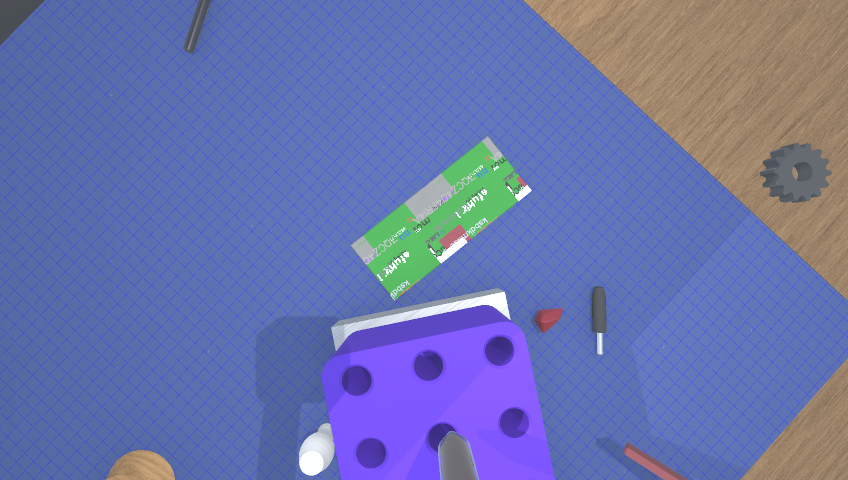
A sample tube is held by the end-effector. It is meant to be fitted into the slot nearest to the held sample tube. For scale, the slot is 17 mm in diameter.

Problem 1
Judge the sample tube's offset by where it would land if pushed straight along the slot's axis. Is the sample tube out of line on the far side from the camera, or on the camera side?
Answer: On the camera side, 9.3 mm.
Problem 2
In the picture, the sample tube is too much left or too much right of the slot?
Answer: Too much right
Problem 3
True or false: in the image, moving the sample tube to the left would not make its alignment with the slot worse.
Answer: True
